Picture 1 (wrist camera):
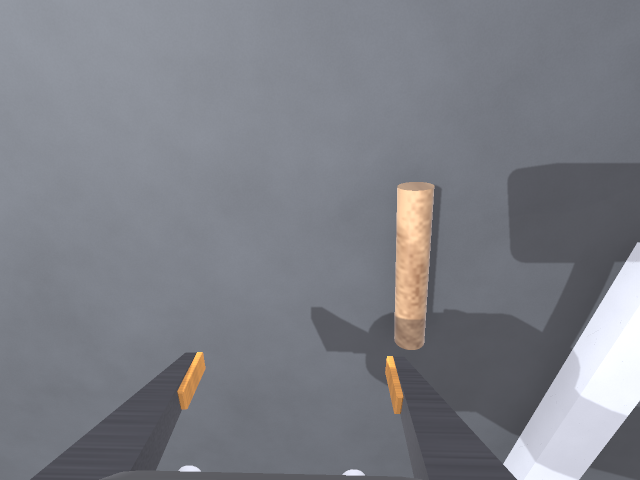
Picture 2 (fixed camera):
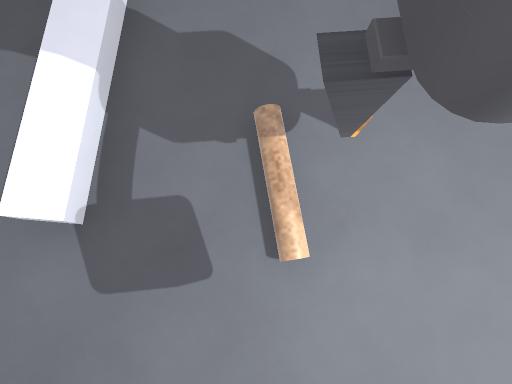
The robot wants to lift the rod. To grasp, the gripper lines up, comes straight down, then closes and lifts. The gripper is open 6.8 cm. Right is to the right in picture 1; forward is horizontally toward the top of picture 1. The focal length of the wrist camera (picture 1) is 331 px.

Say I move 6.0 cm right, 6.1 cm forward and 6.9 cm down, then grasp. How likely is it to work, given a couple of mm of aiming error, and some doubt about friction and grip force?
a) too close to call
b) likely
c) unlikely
c

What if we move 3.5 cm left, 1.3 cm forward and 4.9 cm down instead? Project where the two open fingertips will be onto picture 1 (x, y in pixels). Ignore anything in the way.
(165, 267) and (301, 270)
